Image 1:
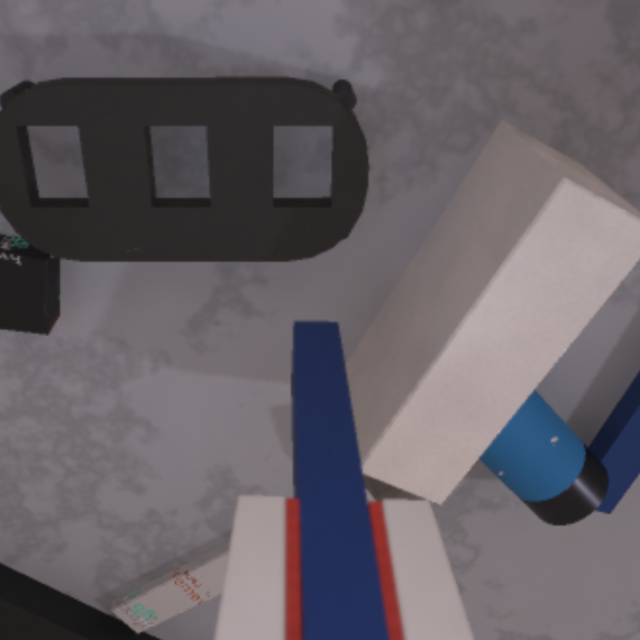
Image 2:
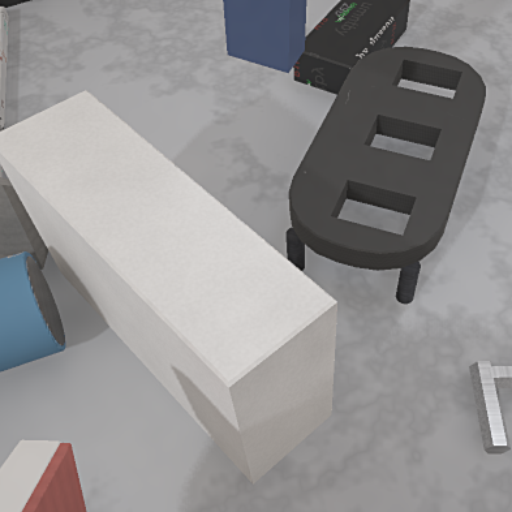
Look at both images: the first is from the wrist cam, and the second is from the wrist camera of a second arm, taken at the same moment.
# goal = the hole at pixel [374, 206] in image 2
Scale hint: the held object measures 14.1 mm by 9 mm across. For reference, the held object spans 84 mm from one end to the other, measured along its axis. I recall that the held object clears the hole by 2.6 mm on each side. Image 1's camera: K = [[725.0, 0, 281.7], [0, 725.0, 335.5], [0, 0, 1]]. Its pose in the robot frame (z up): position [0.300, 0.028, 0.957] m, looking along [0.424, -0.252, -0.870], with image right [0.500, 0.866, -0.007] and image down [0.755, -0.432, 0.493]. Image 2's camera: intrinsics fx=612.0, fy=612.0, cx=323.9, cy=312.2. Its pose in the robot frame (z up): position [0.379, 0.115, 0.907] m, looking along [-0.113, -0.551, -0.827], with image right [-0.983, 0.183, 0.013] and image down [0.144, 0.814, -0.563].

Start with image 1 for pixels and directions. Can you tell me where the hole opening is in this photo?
(303, 167)
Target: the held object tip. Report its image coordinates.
(314, 351)
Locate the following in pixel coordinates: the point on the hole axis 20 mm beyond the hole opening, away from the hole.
(304, 195)
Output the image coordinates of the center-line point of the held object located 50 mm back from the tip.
(327, 513)
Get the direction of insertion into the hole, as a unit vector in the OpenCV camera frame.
[0.01, -0.49, 0.87]
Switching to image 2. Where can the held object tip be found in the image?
(266, 53)
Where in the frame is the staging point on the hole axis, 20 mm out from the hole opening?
(380, 146)
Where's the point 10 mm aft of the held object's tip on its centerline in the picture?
(265, 8)
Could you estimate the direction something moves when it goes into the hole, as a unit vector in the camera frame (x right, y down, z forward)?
[-0.01, 0.56, 0.83]
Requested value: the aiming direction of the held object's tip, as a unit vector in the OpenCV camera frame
[-0.06, 0.54, 0.84]
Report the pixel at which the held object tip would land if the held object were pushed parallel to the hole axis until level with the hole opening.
(276, 186)
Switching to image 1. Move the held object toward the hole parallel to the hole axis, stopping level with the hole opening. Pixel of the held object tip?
(309, 272)
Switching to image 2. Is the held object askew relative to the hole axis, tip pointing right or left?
Left
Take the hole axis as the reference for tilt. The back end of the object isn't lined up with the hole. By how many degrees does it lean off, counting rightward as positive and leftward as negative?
+3°
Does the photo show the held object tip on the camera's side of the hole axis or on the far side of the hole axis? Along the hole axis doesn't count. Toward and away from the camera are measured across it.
Far side
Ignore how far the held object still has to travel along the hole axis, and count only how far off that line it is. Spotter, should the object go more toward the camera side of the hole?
Yes
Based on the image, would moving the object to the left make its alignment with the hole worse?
Yes
